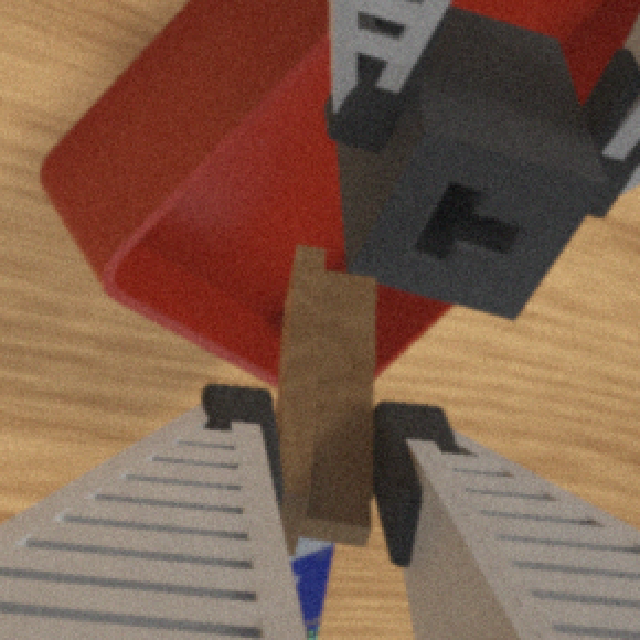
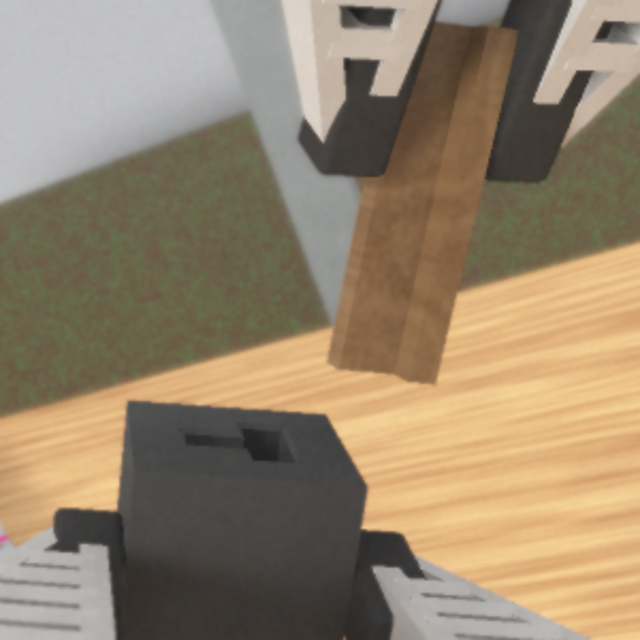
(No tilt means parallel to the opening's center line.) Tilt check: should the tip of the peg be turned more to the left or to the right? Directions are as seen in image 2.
right
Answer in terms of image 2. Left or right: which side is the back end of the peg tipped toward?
Right
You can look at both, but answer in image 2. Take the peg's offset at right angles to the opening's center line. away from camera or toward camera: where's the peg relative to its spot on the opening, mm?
away from camera, 10.4 mm
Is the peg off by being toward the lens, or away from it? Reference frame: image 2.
Away from the lens, 10.4 mm.
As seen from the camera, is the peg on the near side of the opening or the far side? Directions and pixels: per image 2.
far
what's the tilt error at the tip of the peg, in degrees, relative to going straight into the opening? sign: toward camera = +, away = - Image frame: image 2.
+3.4°
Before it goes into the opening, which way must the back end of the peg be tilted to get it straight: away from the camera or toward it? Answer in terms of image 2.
The back end must be tilted 3.4° toward the camera.
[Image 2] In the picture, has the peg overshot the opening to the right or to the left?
It has overshot to the right.
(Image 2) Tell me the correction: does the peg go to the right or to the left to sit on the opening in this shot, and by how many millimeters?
To the left, 12.6 millimeters
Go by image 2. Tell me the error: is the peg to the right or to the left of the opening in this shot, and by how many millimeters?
To the right, 12.6 millimeters
